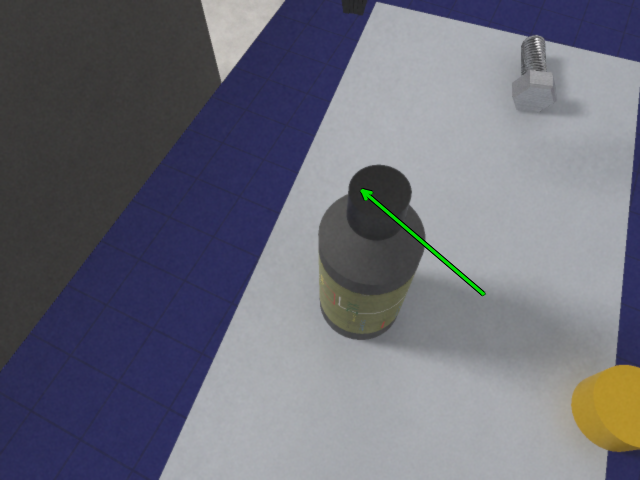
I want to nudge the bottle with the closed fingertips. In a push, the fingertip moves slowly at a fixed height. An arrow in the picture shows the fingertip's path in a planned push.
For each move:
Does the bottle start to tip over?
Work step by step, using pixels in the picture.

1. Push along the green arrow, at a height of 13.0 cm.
Center of mass: (365, 266)
Path: (483, 293) to (362, 190)
The push is 13.0 cm up, and the edge of the base is 2.8 cm past the center of mass.
Tipping takes table friction over about 0.2, and most tables have more.
Answer: Yes
